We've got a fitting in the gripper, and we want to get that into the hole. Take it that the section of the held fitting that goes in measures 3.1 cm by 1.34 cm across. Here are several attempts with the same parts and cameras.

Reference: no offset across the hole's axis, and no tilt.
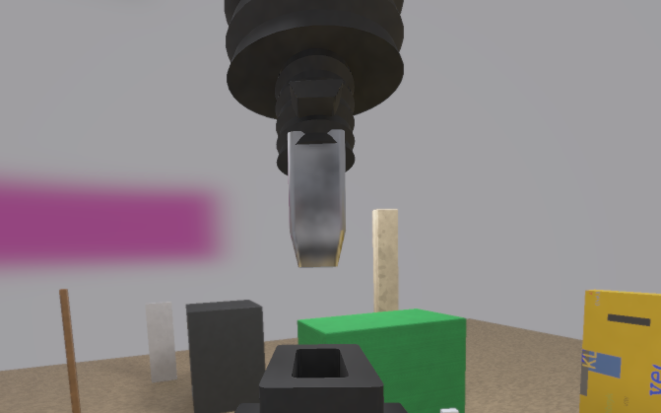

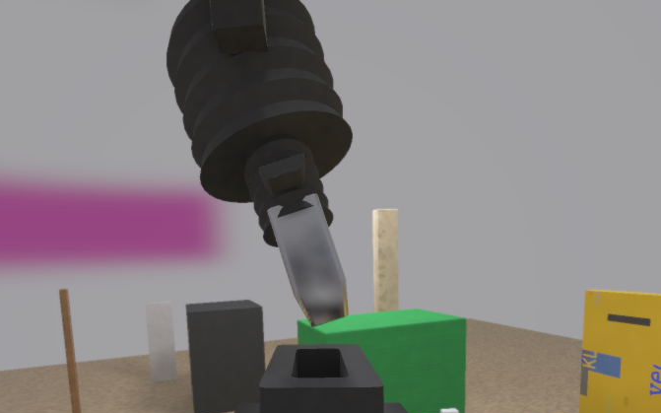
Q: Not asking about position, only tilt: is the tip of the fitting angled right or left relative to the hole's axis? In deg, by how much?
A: 17° right
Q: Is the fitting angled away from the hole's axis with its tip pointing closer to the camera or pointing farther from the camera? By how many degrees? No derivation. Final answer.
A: 9° closer
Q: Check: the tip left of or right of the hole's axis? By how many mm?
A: 3.0 mm right
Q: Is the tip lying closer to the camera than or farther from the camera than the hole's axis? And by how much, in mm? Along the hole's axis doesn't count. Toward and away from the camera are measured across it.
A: 0.4 mm farther
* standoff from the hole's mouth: 11.0 mm

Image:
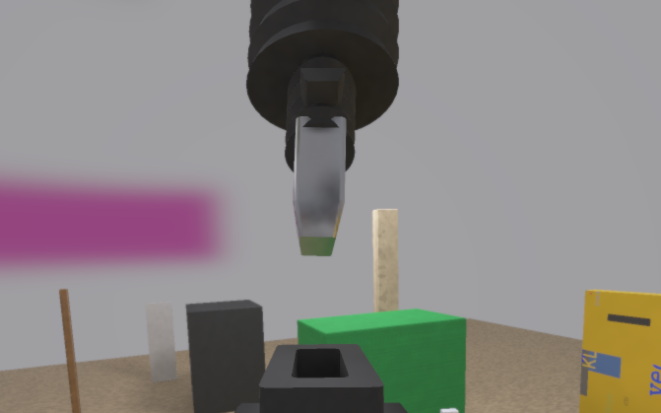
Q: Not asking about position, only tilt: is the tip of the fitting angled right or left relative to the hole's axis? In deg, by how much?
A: 3° left
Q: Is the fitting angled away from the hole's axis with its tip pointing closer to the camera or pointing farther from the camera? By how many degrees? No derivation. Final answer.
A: 10° closer
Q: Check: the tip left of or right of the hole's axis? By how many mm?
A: 0.0 mm
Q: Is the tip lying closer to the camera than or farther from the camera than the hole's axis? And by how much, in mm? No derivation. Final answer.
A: 6.5 mm farther
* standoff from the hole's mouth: 32.2 mm
